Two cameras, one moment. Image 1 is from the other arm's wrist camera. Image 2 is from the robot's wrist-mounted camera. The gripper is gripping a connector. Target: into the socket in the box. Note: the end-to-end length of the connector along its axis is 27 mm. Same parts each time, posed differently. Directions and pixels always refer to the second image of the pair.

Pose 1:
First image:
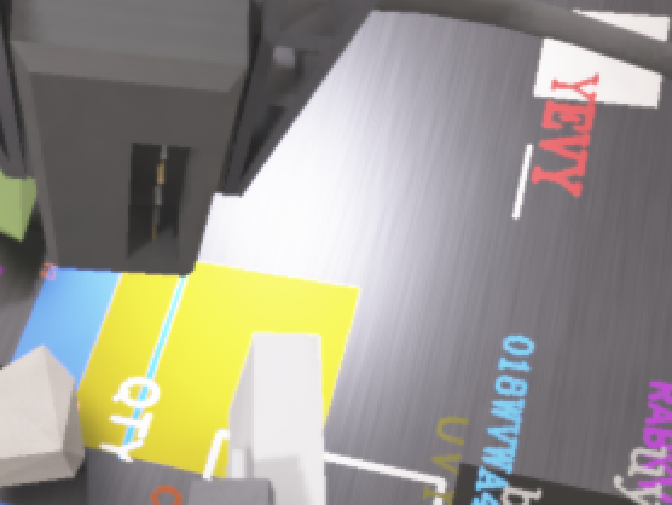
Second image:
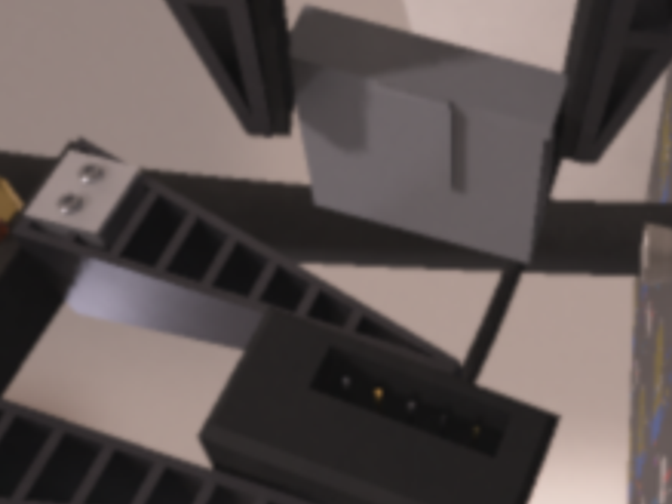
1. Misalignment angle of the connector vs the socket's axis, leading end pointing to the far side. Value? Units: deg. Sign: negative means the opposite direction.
-1
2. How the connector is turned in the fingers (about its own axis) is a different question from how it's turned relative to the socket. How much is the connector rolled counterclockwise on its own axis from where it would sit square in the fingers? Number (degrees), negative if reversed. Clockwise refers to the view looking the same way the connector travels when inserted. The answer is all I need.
-16
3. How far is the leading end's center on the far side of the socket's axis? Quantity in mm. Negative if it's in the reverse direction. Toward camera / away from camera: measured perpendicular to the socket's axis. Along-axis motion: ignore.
+17.1
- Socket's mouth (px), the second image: (411, 400)

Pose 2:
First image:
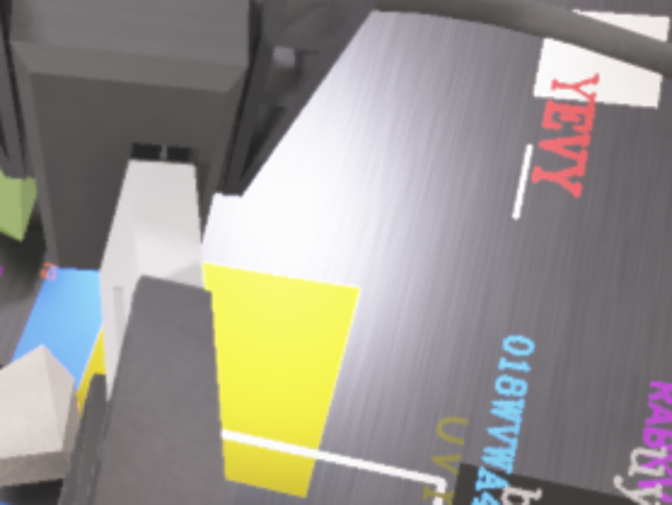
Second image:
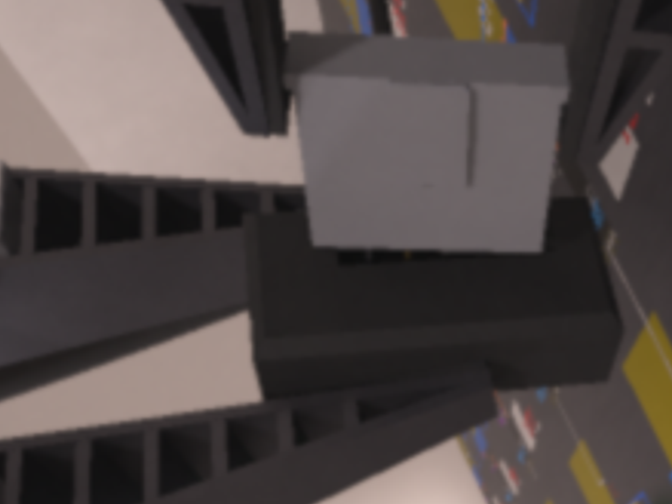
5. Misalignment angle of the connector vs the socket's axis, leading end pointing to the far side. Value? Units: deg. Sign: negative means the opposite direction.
-6
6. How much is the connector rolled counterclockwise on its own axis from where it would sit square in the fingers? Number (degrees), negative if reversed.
+1
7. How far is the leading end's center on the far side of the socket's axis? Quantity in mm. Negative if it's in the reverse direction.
-3.3
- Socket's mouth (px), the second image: (446, 235)

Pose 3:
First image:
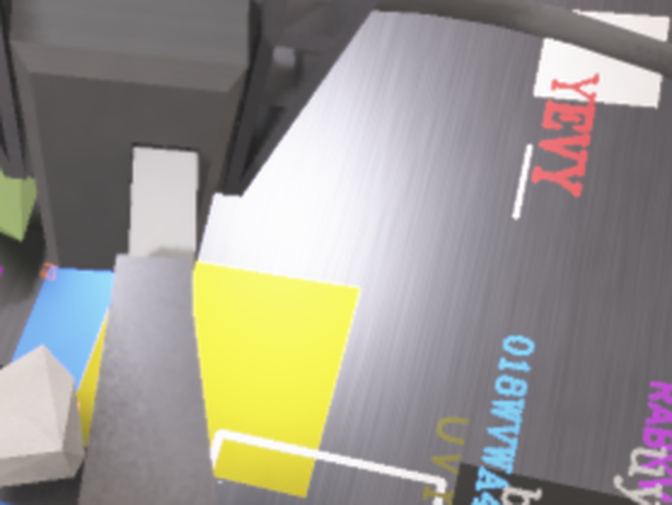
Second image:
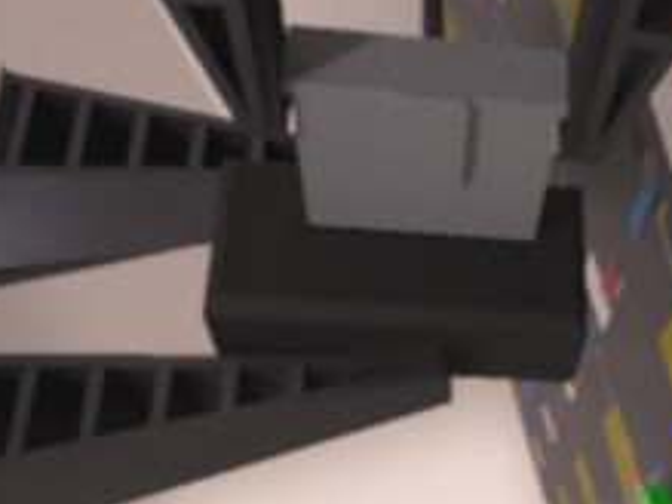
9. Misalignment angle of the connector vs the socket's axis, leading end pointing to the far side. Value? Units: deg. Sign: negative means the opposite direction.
0
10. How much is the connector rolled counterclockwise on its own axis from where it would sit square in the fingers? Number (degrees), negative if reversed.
0
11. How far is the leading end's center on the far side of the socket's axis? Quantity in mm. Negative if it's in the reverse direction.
0.0
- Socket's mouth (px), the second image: (423, 211)
